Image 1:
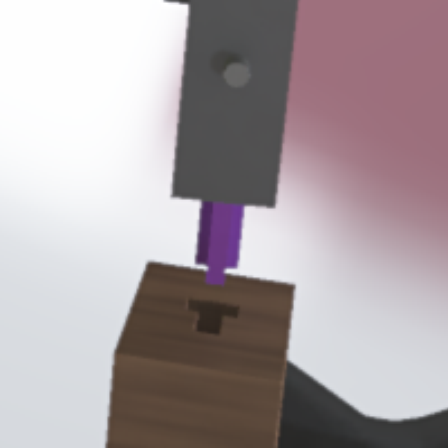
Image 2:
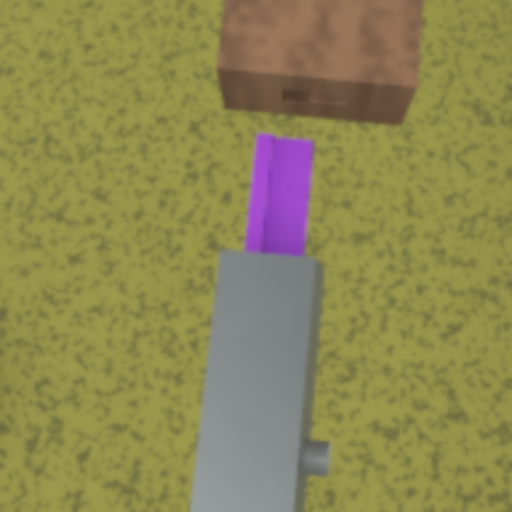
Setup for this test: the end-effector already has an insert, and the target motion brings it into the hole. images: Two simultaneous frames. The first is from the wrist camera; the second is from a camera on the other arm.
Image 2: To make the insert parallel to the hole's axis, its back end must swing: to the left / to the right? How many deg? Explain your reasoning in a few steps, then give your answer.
Tip at (286, 140)
20 mm back along its center line: (263, 375)
If it were straight, that would be at (263, 375)
The difference has a component of 0.0 px to the right
At about 11.68 px/mm, that's 0.0 / 11.68 = 0.0 mm
Its back end leans asin(0.0 / 20) = 0° that way
=> 0°

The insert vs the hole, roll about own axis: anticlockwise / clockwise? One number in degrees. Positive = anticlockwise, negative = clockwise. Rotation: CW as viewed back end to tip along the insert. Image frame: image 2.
5

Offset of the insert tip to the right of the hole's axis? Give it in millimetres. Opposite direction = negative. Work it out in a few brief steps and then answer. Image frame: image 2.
Tip at (286, 140), hole at (314, 99)
Gap along the axis ≈ 4.0 mm
Pushed straight in, it lands at (291, 96)
Its miss has a component of 23.8 px to the left
Scale that way ≈ 10.79 px/mm
Offset = 23.8 / 10.79 = 2.2 mm
=> -2.2
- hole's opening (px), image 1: (209, 316)
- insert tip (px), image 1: (215, 272)
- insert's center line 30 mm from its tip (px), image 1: (241, 16)
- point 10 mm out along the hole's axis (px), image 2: (304, 209)
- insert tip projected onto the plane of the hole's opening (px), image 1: (212, 304)
